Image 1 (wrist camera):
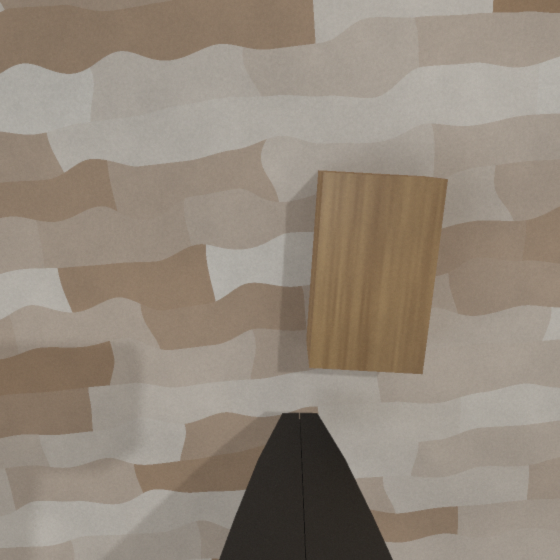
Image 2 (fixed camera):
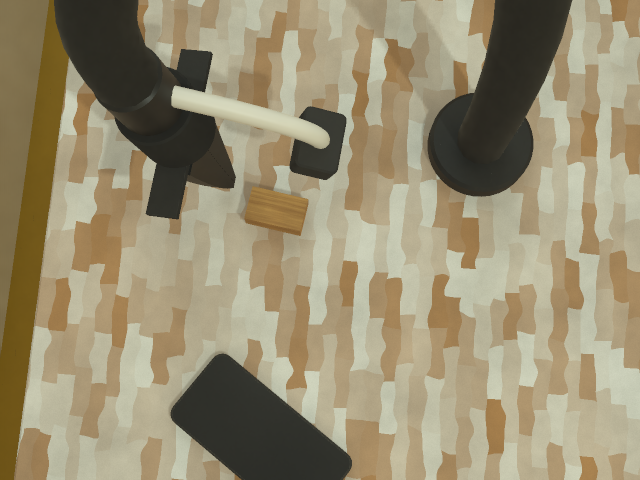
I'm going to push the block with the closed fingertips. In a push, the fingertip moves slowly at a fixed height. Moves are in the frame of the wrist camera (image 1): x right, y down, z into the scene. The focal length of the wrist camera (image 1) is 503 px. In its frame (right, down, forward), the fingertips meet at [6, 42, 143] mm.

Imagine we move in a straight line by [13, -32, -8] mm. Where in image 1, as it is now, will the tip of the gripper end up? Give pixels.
[348, 316]

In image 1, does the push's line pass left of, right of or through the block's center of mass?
Through it

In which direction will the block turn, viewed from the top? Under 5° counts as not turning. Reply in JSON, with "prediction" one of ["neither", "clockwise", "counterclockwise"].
{"prediction": "neither"}
